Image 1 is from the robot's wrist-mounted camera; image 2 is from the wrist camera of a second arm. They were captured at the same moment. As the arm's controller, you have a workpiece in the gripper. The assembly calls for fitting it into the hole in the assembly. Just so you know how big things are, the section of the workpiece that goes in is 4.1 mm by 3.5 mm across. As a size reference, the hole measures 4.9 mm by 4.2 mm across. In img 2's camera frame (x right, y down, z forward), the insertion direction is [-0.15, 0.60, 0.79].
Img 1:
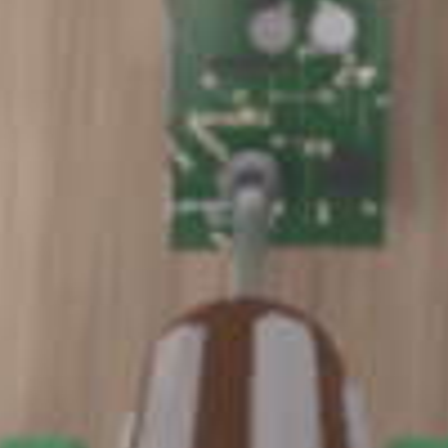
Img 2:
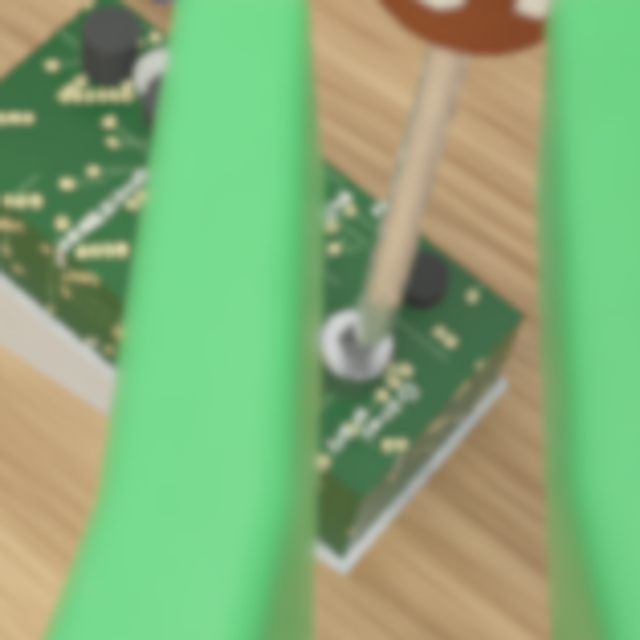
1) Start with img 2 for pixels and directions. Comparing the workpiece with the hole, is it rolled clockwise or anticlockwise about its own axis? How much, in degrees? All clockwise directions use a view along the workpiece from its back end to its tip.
Unclear from this view: somewhere between 19 deg clockwise and 9 deg anticlockwise. A closer look or another angle would help.
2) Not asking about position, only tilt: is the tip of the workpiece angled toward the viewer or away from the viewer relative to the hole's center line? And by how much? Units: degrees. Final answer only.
away, 1 deg
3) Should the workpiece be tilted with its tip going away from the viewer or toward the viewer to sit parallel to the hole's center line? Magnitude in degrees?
toward, 1 deg
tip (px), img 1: (251, 199)
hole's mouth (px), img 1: (251, 183)
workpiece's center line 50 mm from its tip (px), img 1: (247, 321)
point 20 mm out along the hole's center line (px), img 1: (252, 222)
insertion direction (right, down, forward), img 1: [0.00, -0.35, 0.94]
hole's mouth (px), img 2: (357, 341)
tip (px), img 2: (371, 331)
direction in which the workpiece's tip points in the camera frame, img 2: [-0.14, 0.58, 0.80]
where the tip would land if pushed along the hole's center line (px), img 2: (366, 348)
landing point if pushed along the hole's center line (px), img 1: (251, 192)
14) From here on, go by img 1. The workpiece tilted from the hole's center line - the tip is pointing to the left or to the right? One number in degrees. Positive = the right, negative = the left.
1
